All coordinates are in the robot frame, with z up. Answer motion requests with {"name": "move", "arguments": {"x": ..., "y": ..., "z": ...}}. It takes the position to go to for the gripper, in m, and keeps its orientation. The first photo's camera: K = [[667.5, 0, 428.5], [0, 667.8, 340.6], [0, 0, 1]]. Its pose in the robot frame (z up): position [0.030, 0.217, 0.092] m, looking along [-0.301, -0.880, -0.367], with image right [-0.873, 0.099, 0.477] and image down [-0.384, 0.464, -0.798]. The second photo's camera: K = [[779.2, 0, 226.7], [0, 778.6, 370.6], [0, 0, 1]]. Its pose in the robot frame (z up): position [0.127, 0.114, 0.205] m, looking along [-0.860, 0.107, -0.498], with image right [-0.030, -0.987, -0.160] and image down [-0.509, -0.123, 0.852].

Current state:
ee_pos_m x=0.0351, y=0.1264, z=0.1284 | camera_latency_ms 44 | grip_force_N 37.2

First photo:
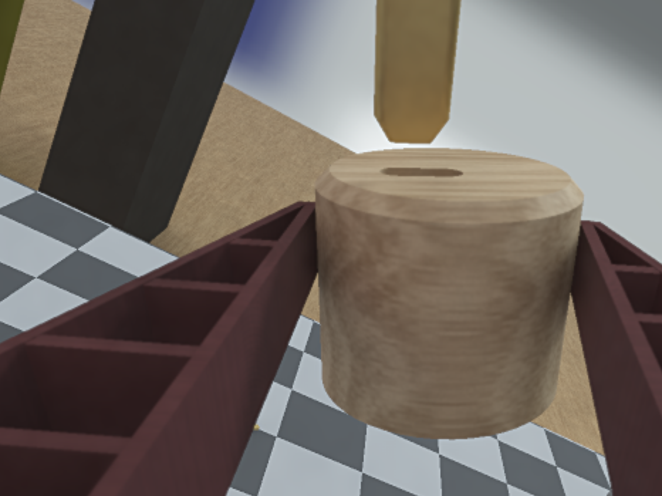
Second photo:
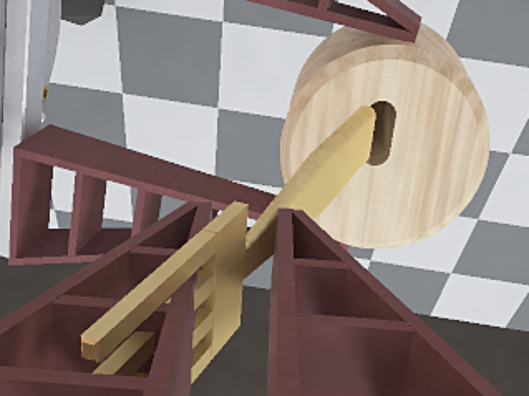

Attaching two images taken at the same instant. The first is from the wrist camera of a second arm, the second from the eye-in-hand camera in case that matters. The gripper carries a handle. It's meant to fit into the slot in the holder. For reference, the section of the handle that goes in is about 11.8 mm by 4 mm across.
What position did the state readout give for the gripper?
x=0.0351, y=0.1264, z=0.1284
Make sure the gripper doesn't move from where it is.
{"name": "move", "arguments": {"x": 0.0351, "y": 0.1264, "z": 0.1284}}
